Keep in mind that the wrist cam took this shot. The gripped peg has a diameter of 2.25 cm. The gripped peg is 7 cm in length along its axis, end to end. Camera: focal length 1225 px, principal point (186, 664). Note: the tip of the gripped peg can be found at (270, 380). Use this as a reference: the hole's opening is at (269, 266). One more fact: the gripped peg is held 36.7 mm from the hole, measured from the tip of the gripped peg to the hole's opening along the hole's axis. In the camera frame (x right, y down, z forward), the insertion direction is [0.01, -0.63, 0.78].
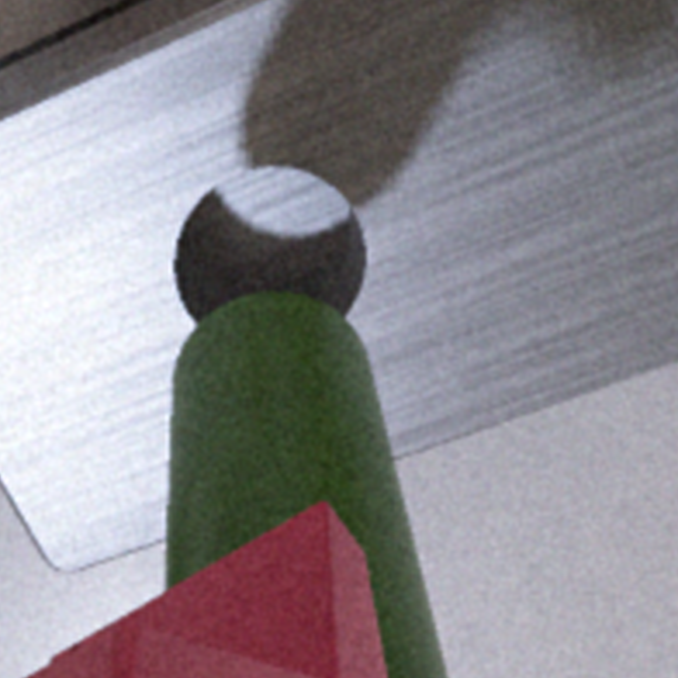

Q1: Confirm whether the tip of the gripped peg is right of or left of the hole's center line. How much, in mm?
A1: left, 1.5 mm

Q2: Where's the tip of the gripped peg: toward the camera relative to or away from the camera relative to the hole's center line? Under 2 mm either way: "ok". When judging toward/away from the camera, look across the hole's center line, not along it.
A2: ok

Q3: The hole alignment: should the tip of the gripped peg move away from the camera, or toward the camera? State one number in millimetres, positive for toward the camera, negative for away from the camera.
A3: -1.1

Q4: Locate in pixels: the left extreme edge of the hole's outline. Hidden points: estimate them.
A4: (174, 280)

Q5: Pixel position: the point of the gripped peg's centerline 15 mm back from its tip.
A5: (277, 445)

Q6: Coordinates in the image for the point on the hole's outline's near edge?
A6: (258, 168)

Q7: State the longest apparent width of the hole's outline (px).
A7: 195 px

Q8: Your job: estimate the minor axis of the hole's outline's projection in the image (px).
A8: 186 px

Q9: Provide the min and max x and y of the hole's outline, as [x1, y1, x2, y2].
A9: [173, 166, 365, 356]

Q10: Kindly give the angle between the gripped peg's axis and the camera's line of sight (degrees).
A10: 26°

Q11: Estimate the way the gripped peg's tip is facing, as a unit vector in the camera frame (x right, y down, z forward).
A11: [0.01, -0.63, 0.78]

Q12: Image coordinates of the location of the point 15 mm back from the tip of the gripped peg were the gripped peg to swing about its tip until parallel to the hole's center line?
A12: (277, 445)

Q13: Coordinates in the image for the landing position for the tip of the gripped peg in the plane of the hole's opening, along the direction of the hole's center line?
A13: (258, 259)
